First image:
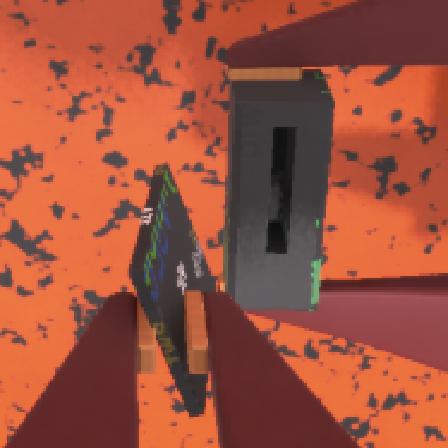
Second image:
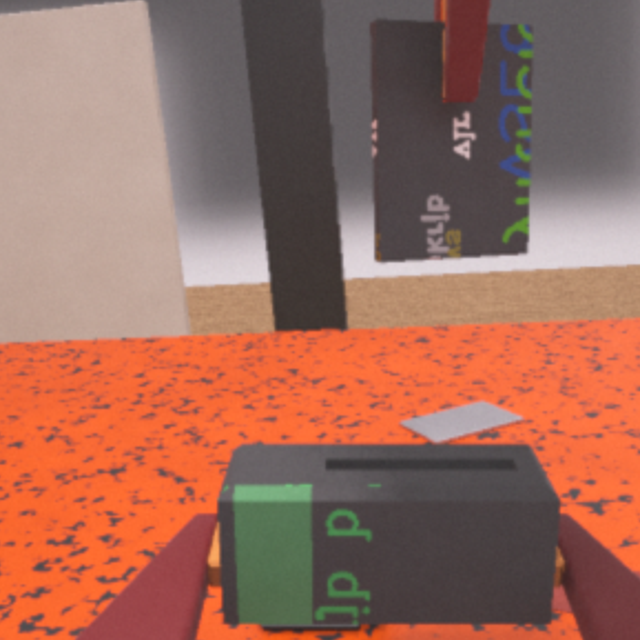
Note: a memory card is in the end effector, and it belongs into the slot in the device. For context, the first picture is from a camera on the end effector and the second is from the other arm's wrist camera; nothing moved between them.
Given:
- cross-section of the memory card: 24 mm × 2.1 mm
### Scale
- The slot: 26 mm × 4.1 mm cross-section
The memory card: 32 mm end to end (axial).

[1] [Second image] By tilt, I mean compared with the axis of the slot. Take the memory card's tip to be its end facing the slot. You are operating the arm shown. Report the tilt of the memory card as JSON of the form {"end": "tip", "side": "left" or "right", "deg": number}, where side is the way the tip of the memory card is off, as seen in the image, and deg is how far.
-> {"end": "tip", "side": "right", "deg": 2}

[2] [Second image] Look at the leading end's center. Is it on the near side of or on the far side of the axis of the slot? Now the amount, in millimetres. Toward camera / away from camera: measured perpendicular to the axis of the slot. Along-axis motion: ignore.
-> far side, 18 mm

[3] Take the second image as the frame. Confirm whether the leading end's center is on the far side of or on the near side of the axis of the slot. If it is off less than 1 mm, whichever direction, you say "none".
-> far side

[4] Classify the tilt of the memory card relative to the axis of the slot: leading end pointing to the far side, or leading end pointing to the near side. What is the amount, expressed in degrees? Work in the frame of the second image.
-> near side, 5 degrees

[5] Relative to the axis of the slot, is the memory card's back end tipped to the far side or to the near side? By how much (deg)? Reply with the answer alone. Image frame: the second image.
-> far side, 5 degrees

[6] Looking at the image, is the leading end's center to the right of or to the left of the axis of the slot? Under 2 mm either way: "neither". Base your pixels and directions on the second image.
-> right

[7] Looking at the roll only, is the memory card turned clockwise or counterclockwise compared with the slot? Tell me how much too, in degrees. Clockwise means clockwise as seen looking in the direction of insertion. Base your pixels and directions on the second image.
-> counterclockwise, 21 degrees

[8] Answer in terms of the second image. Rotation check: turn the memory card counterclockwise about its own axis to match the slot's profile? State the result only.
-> no

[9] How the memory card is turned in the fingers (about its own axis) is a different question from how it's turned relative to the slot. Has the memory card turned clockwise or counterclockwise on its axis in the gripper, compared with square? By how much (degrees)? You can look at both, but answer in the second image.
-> counterclockwise, 21 degrees

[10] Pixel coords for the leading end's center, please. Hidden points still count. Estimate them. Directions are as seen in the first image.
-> (187, 227)

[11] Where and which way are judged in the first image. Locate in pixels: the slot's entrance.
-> (280, 192)

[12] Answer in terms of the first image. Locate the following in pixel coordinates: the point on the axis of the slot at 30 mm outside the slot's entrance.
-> (299, 275)

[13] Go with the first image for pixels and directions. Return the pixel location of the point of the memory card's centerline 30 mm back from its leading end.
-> (168, 338)

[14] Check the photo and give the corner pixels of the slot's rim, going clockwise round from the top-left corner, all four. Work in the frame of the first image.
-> (273, 127), (296, 127), (287, 253), (266, 253)

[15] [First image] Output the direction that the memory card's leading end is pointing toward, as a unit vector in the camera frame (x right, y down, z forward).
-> [0.15, -0.43, 0.89]

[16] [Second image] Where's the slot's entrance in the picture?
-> (420, 463)

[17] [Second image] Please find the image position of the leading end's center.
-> (453, 258)

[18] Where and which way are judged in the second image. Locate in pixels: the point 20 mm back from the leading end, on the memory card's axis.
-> (453, 114)

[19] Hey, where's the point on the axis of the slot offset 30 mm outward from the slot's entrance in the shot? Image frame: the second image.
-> (426, 242)

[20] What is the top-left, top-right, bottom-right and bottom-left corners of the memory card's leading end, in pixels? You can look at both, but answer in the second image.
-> (374, 262), (521, 253), (528, 254), (380, 263)

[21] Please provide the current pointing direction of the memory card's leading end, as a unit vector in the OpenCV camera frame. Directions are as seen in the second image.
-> [0.03, 0.97, 0.23]

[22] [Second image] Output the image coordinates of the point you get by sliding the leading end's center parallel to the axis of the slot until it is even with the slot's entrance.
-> (447, 420)

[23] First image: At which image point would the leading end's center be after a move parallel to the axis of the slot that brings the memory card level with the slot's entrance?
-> (186, 163)

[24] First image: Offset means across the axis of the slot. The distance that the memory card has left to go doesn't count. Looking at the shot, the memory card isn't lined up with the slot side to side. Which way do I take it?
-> Right

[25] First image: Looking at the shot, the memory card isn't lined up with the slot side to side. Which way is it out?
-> Left
